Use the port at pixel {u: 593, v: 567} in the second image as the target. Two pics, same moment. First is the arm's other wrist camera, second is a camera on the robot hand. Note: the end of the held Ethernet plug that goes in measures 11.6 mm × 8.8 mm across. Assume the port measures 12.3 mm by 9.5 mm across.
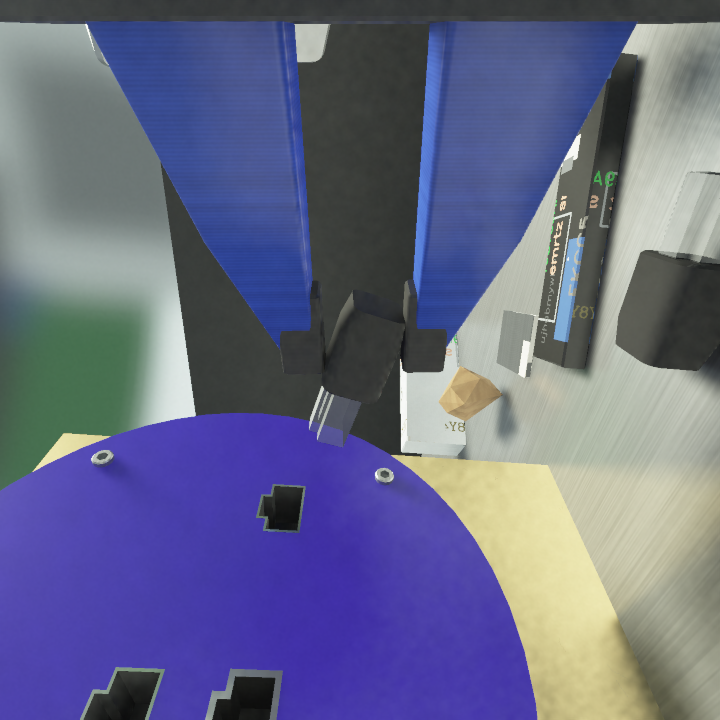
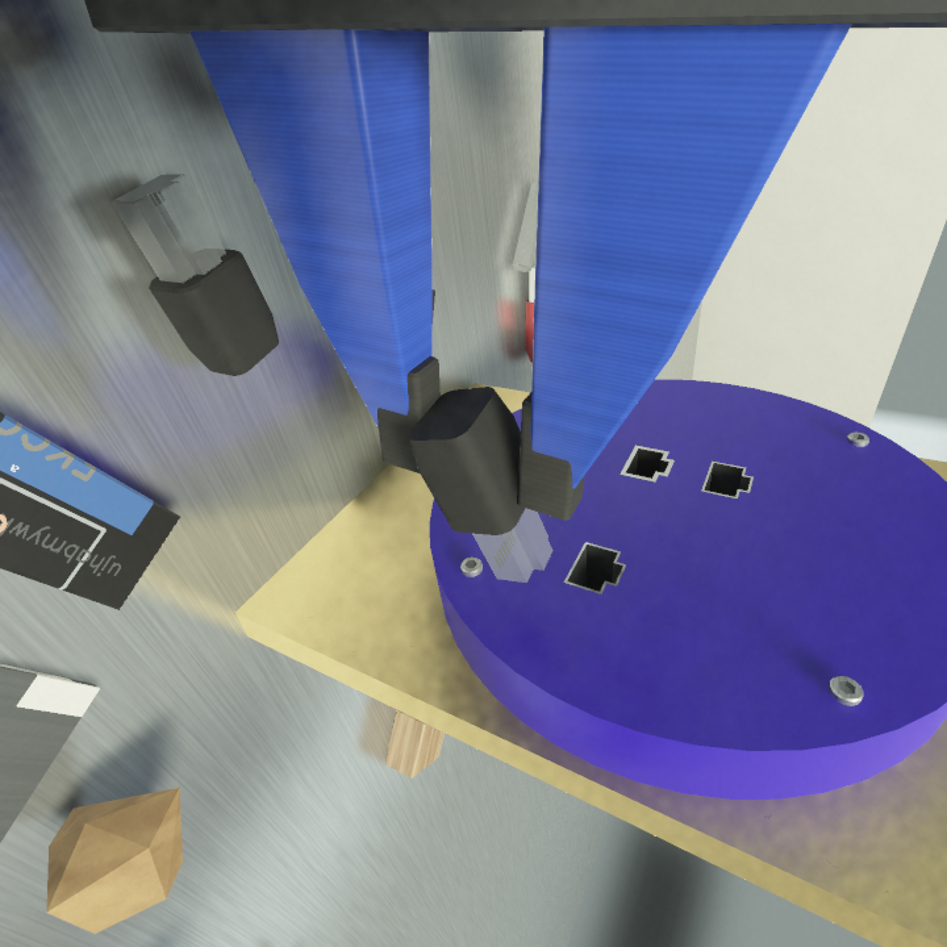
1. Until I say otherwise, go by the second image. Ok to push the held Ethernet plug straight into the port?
No. Tilt the held Ethernet plug's rear end 16° to the right, pivoting on its tip. Move the held Ethernet plug 14.1 mm to the right and 9.6 mm away from the viewer. Then push it straight in.
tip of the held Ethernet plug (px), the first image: [330, 430]
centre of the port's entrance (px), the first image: [285, 507]
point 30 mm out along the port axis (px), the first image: [284, 413]
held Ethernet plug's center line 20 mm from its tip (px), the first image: [355, 364]
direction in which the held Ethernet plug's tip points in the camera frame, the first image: [-0.33, 0.84, 0.42]
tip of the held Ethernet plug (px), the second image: [523, 558]
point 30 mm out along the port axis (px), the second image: [595, 455]
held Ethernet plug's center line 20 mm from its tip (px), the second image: [486, 483]
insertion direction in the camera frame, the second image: [0.10, 0.80, 0.59]
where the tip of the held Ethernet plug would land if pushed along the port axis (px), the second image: [527, 600]
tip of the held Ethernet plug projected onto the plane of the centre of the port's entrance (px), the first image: [327, 464]
